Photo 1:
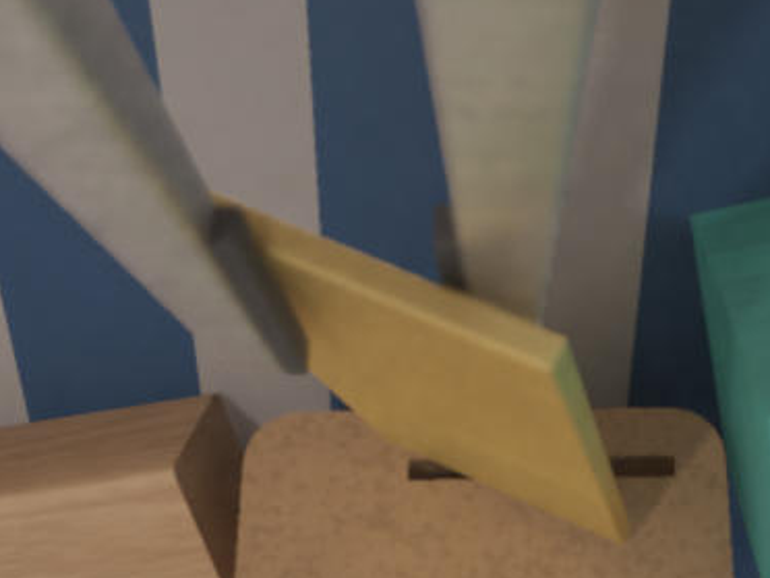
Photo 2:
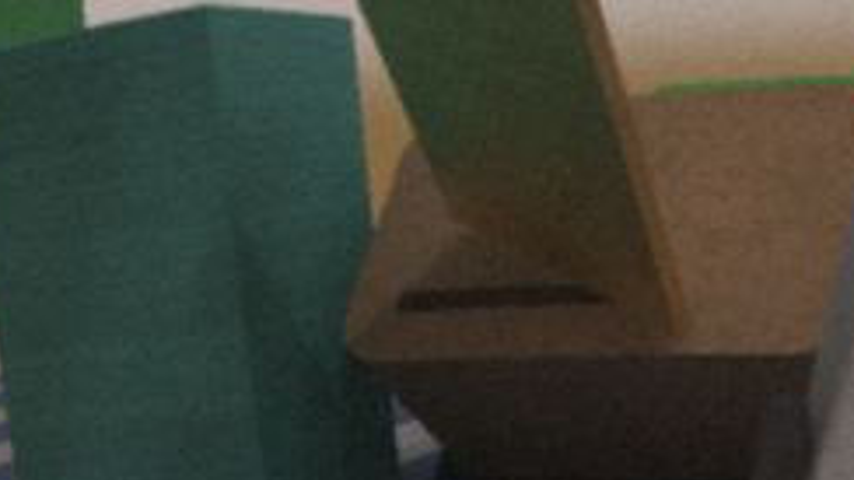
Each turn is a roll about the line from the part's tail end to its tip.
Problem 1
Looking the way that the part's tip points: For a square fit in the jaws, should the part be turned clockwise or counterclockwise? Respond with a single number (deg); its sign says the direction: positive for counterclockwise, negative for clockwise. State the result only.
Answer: 26
